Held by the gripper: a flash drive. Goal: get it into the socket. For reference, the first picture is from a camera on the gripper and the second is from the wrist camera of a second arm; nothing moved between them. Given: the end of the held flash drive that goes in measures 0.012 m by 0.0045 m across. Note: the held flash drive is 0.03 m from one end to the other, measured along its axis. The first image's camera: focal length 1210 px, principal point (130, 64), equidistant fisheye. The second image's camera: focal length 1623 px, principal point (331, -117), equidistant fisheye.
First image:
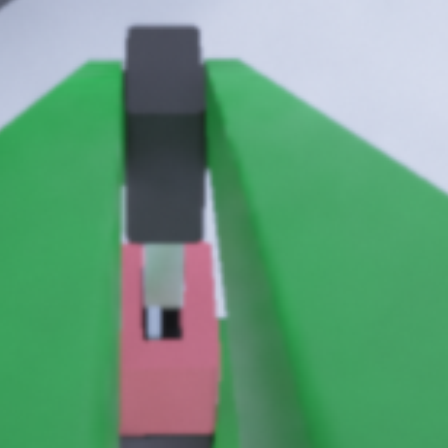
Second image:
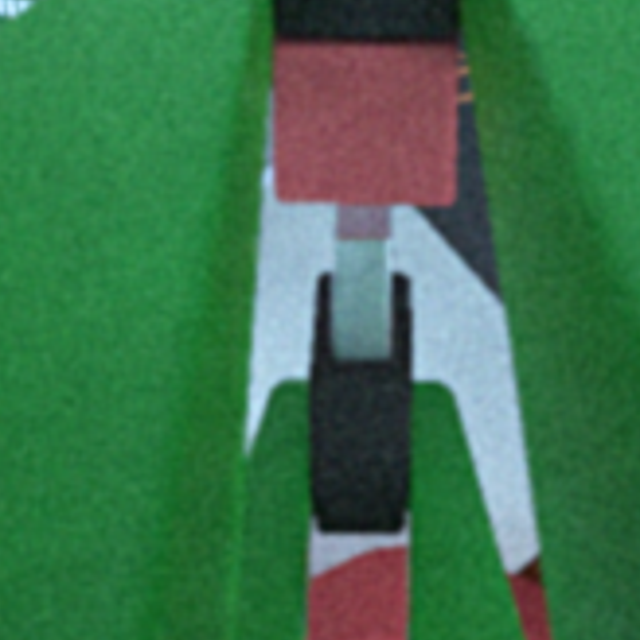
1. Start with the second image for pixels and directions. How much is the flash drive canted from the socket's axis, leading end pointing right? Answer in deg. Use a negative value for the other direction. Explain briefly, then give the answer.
Leading end at (363, 199)
30 mm back along its center line: (360, 479)
If it were straight, that would be at (360, 479)
The difference has a component of 0.0 px right
At about 11.13 px/mm, that's 0.0 / 11.13 = 0.0 mm
Its back end leans asin(0.0 / 30) = 0° that way
Final answer: 0
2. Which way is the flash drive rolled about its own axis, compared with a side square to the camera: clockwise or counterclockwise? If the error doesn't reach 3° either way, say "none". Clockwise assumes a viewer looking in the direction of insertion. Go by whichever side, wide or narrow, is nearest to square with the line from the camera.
none
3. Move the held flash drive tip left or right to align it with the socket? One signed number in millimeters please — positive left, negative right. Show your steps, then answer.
Leading end at (363, 199), socket at (366, 137)
Gap along the axis ≈ 5.7 mm
Pushed straight in, it lands at (364, 138)
Its miss has a component of 1.8 px left
Scale that way ≈ 12.66 px/mm
Offset = 1.8 / 12.66 = 0.1 mm
Final answer: -0.1
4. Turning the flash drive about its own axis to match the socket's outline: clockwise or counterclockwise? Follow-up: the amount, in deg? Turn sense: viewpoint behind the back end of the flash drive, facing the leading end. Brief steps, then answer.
Across its leading end, its midline runs from (335, 198) to (391, 199)
Matched to the socket, that would run from (335, 198) to (391, 199)
So it's rolled about 0°
Final answer: 0°
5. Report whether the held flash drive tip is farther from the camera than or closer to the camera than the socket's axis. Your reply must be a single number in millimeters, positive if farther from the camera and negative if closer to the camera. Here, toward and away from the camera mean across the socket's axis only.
-0.1
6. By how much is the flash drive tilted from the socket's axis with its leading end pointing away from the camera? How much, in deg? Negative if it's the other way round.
0
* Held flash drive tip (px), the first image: (162, 270)
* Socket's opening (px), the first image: (161, 302)
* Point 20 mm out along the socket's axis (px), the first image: (162, 180)
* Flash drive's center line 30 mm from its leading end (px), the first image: (164, 67)
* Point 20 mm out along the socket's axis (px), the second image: (364, 341)
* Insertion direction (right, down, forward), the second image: [0.00, -0.94, -0.34]
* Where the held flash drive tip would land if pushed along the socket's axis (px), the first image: (162, 302)
